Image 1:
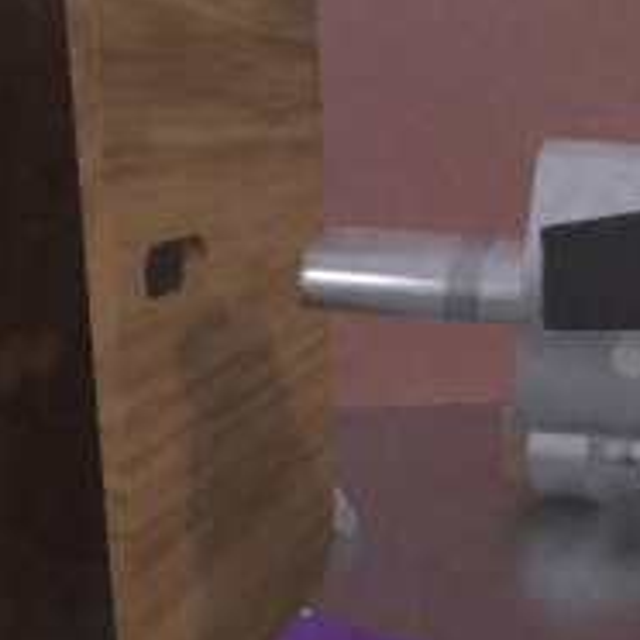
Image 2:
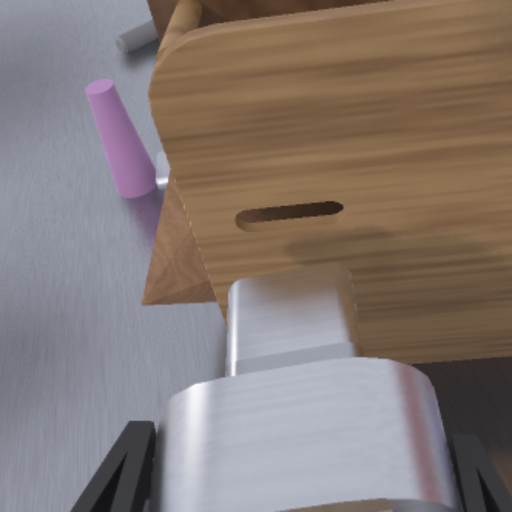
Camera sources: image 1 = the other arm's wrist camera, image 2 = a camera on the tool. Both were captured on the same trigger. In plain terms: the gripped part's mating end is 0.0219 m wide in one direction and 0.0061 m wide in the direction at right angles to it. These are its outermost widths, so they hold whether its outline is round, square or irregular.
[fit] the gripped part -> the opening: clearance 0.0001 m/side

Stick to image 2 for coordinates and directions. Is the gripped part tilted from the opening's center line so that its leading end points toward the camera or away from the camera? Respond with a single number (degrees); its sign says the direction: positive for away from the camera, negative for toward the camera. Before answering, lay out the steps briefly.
If it were straight, the gripped part would be seen about 50° from end-on
It's seen about 55° from end-on
Its rear end leans 55 - 50 = 5° away from the camera, so its leading end points toward the camera
Answer: -5
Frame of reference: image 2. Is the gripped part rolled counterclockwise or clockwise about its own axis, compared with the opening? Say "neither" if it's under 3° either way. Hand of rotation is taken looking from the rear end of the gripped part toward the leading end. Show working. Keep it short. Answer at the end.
Across its leading end, its midline runs from [233, 290] to [346, 269]
Matched to the opening, that would run from [231, 287] to [347, 272]
So it's rolled about 5° counterclockwise
Answer: counterclockwise
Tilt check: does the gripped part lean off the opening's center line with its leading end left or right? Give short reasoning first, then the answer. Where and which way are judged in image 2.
Leading end at [289, 279]
30 mm back along its center line: [300, 463]
If it were straight, that would be at [285, 456]
The difference has a component of 14.7 px right
At about 7.34 px/mm, that's 14.7 / 7.34 = 2.0 mm
Its rear end leans asin(2.0 / 30) = 4° that way, so its leading end points left
Answer: left
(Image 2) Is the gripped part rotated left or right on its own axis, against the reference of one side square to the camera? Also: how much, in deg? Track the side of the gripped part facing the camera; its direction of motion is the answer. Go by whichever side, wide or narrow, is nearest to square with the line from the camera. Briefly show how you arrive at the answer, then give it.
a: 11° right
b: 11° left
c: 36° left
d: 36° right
Across its leading end, its midline runs from [233, 290] to [346, 269]
Square to the camera, that would run from [230, 283] to [347, 275]
So it's rolled about 11° left
Answer: b
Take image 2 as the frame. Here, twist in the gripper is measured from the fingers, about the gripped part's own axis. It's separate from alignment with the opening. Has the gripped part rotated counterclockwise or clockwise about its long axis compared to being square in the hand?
counterclockwise
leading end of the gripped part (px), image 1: [316, 265]
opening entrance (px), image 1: [177, 268]
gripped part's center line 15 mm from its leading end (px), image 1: [455, 275]
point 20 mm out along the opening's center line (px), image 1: [355, 266]
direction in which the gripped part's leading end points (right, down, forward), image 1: [-0.99, -0.10, 0.13]
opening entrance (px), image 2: [290, 217]
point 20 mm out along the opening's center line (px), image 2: [288, 300]
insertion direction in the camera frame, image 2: [0.00, -0.60, 0.80]
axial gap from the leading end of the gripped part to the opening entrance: 15.7 mm
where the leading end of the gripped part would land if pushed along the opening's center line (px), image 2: [290, 216]
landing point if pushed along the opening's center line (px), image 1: [177, 267]
